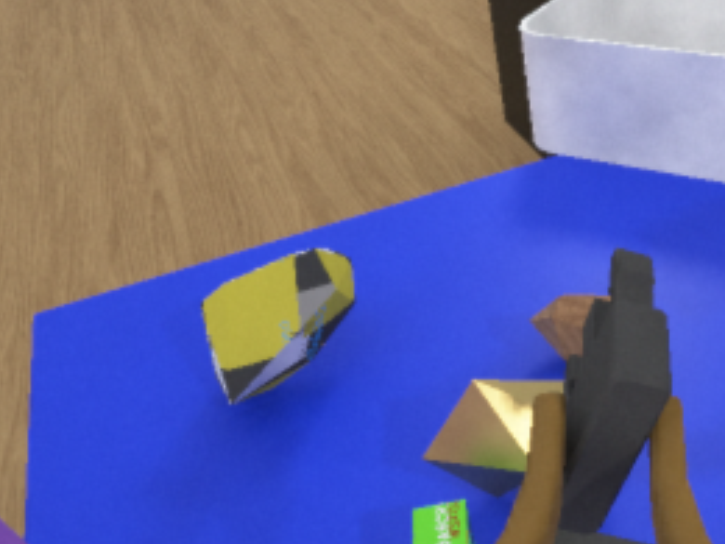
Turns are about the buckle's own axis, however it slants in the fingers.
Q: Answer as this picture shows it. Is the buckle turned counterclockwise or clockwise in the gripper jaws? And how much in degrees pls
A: Clockwise, 18°
